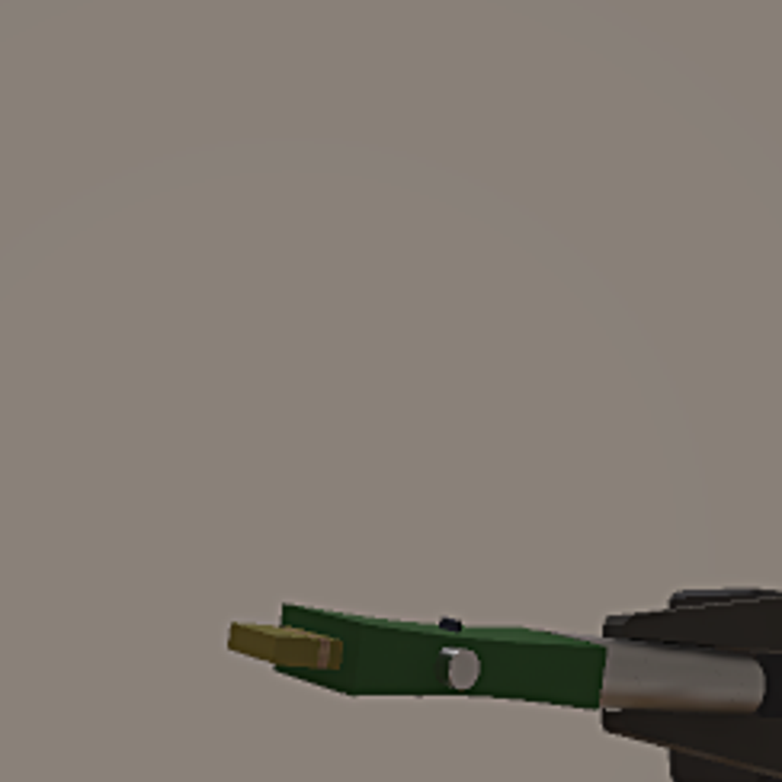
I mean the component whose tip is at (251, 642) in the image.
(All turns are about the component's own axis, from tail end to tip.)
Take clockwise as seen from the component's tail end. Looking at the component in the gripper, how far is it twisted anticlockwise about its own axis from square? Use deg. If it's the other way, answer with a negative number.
10
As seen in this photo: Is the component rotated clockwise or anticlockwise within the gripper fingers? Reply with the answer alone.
Clockwise
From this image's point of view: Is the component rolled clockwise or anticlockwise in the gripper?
Clockwise
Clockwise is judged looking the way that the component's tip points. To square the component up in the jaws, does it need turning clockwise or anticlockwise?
Clockwise
